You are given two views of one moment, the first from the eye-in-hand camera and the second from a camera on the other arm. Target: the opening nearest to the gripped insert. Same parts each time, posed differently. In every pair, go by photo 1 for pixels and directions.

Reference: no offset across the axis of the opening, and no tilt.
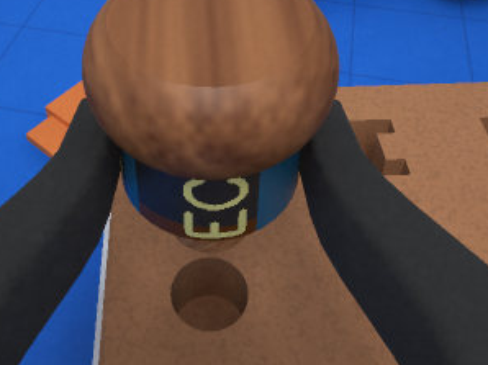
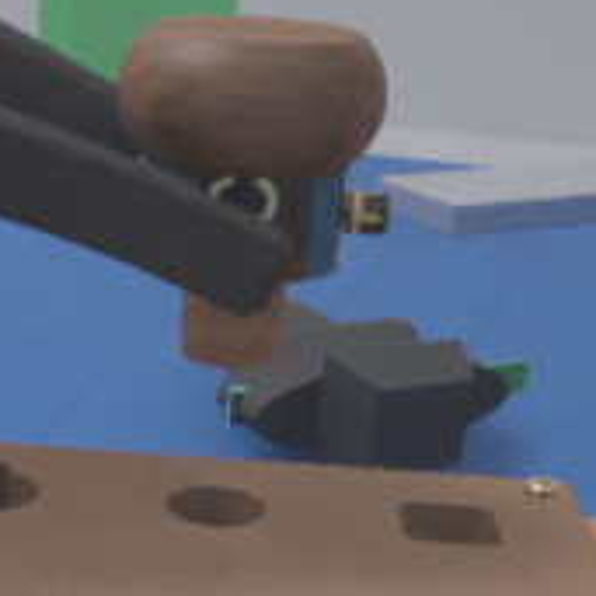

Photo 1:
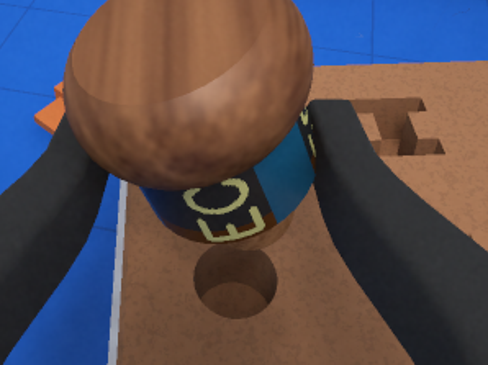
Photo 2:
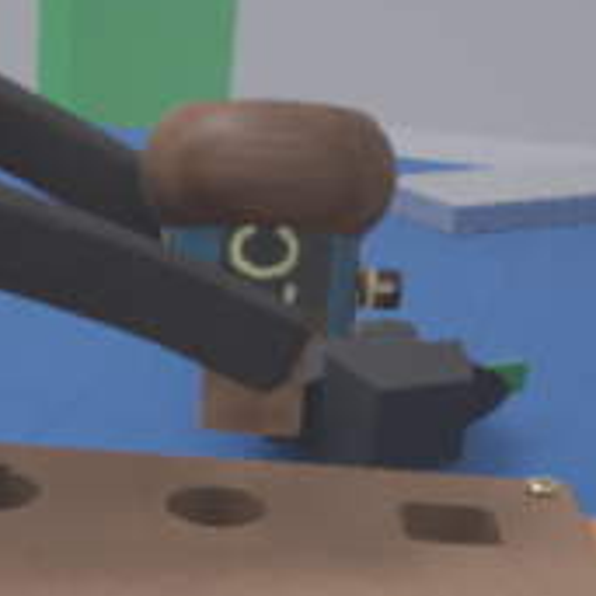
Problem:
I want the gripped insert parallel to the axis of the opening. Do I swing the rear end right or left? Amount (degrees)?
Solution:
18° right

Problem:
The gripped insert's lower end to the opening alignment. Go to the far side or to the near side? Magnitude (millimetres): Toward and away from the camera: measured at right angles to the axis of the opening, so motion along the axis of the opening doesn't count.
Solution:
4 mm to the near side

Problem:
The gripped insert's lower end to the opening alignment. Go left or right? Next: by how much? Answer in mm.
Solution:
3 mm left

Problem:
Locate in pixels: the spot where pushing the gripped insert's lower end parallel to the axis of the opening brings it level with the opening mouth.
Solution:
[251, 258]

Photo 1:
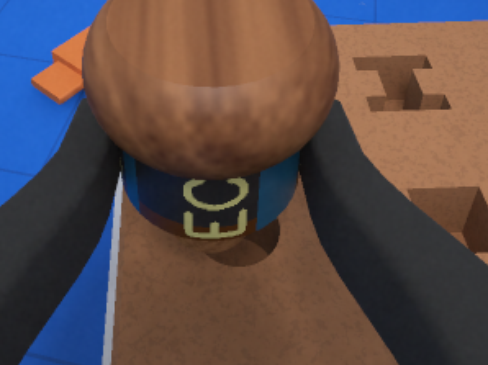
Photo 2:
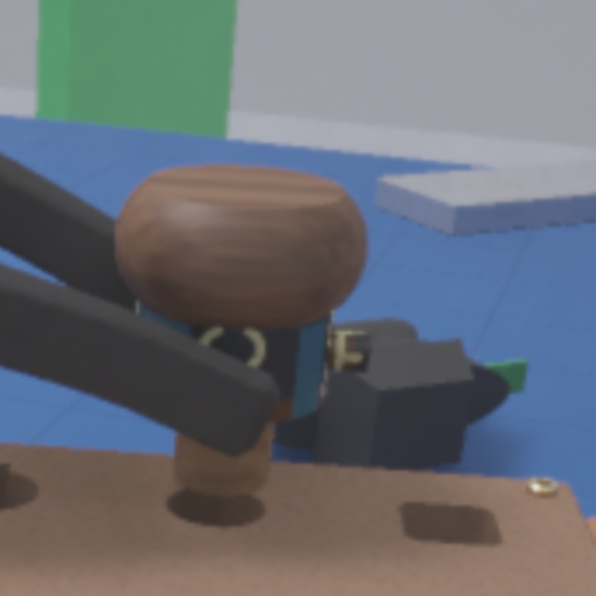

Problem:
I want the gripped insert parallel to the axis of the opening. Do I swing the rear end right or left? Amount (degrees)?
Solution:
0°

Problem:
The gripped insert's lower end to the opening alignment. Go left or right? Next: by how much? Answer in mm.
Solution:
5 mm right

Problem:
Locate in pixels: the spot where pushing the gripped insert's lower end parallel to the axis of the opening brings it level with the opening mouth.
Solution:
[209, 226]

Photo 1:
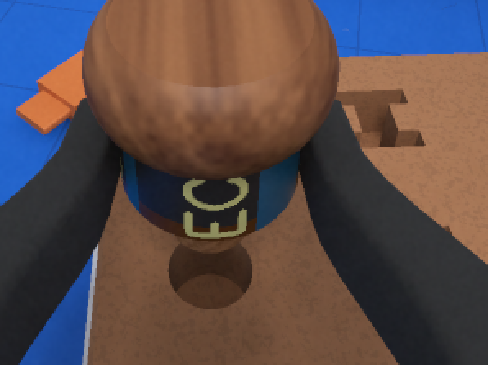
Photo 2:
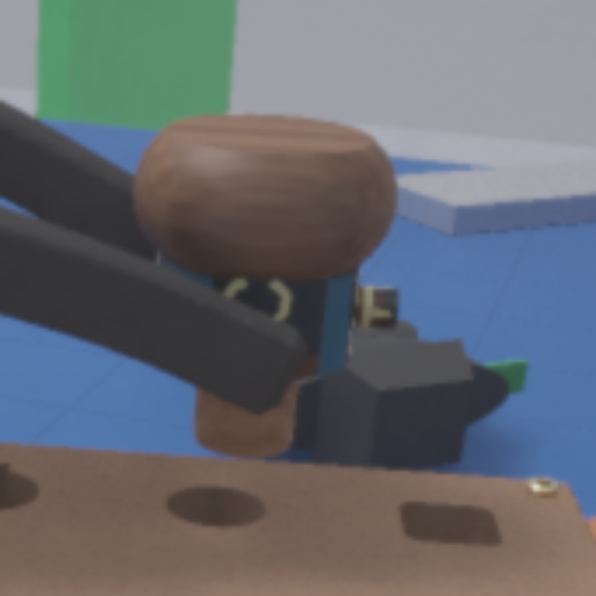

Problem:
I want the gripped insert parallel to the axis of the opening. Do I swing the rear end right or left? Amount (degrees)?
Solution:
0°

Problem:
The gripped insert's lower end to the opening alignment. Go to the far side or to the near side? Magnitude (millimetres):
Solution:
3 mm to the near side

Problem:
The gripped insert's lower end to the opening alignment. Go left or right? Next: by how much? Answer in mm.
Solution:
0 mm

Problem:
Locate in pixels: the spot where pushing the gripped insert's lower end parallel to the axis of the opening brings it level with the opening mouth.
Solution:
[209, 253]

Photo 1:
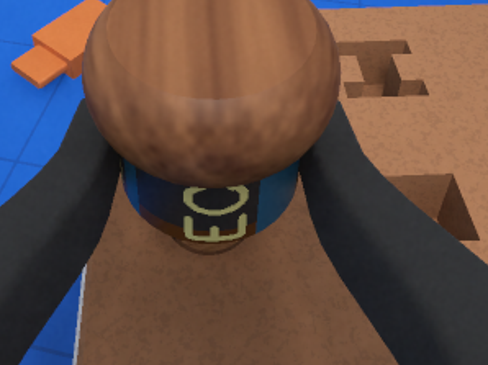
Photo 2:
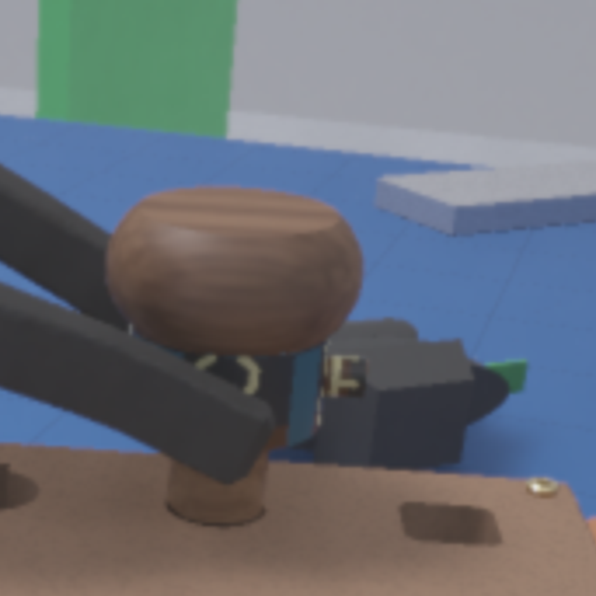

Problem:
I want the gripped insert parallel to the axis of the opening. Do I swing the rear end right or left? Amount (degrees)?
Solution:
0°

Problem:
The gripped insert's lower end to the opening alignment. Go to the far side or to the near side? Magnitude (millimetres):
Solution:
0 mm

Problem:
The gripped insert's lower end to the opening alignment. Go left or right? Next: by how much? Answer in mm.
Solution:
0 mm

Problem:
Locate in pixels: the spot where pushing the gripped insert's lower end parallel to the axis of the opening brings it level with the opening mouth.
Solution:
[209, 215]

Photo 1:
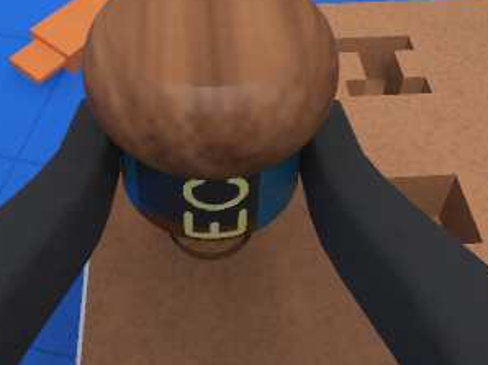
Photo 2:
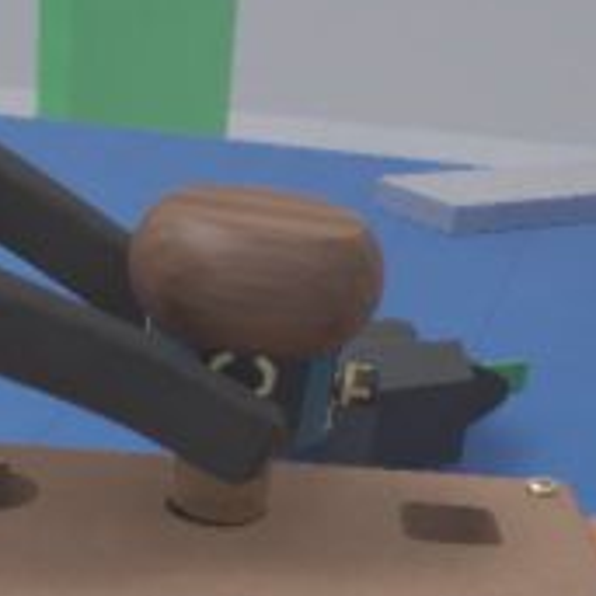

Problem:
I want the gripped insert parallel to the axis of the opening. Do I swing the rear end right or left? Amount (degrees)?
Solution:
0°

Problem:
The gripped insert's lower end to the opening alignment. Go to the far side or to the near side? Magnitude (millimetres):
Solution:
0 mm

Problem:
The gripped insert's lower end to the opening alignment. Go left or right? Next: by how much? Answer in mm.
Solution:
0 mm

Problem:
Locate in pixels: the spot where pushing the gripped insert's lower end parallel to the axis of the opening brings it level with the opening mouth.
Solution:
[209, 218]
